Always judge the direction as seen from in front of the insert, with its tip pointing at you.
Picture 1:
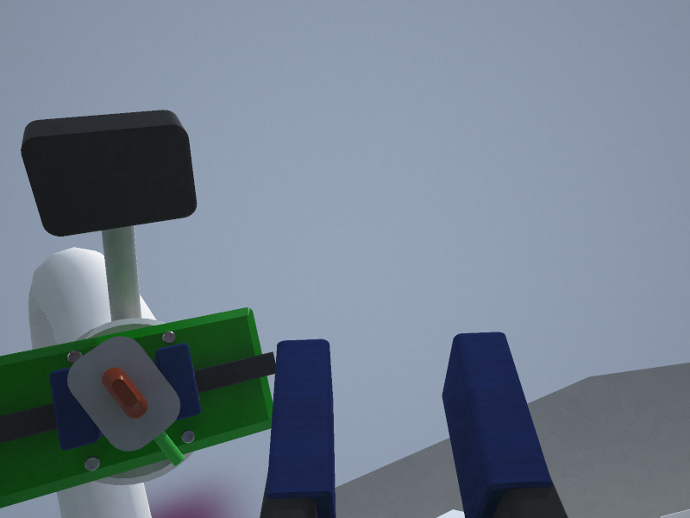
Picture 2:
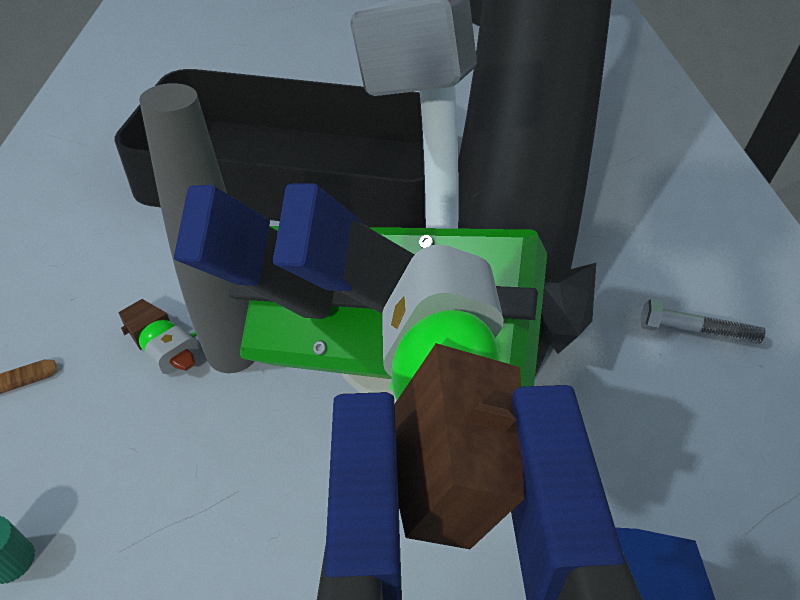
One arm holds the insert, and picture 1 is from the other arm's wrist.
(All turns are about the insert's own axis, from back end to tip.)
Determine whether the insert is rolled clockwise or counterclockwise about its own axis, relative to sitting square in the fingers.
Counterclockwise

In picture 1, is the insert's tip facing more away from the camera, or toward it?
Toward
